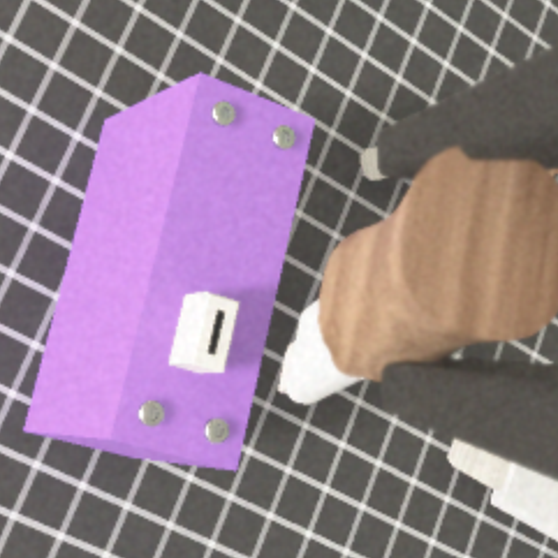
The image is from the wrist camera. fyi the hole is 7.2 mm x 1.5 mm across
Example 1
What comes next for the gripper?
Swing the grasped part's back end 8° down in the image and 16° away from the camera, pivoting on its tip. Shift the grasped part 6.4 mm up in the image. Then guide it straight in.
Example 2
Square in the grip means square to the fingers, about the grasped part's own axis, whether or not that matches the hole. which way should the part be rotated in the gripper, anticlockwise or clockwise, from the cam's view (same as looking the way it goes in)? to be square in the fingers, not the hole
anticlockwise
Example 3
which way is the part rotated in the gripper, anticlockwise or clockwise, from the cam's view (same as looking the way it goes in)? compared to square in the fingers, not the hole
clockwise
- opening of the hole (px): (216,332)
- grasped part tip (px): (284,371)
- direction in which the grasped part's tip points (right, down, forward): [-0.22, 0.22, 0.95]
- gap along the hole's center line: 20.5 mm
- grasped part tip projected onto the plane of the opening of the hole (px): (221,372)
